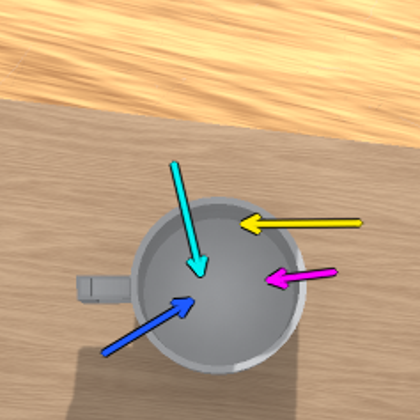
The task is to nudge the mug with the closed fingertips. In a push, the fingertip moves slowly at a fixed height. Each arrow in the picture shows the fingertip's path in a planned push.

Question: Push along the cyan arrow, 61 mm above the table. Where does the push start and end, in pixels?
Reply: From [174, 164] to [200, 273]

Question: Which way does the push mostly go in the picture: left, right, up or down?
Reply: down

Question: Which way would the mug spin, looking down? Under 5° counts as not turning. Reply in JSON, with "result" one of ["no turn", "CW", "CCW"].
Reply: {"result": "no turn"}
